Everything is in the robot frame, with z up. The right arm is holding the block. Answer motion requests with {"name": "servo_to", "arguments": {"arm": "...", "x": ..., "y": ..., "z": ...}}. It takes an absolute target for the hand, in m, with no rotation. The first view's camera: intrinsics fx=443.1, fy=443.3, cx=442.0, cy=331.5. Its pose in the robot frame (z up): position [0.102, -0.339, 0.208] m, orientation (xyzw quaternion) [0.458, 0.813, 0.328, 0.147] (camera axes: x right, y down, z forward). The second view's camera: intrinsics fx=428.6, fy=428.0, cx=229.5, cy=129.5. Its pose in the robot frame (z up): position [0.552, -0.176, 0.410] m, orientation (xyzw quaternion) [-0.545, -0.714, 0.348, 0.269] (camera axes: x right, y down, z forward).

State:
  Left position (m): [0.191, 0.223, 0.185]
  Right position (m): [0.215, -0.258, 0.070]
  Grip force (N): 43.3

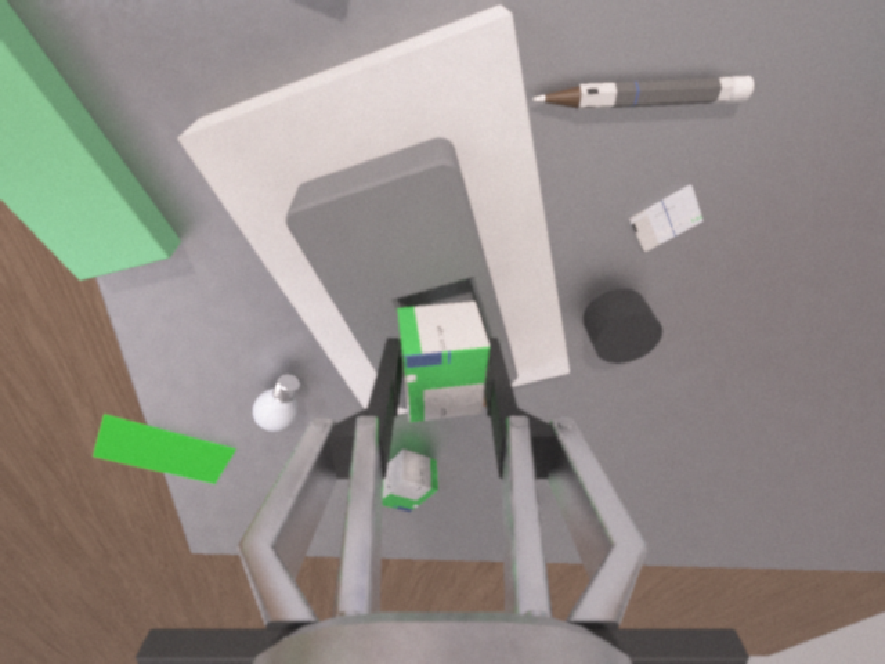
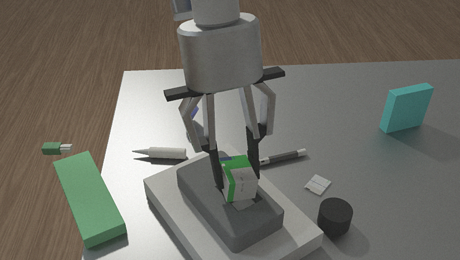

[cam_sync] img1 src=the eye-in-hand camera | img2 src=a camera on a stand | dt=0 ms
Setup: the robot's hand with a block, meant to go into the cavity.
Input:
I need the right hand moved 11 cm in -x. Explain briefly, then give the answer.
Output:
Now at [0.215, -0.258, 0.070]
Move by [-0.110, 0.000, 0.000]
x: 0.215 - 0.110 = 0.105
y: -0.258 + 0.000 = -0.258
z: 0.070 + 0.000 = 0.070
Answer: {"name": "servo_to", "arguments": {"arm": "right", "x": 0.105, "y": -0.258, "z": 0.070}}
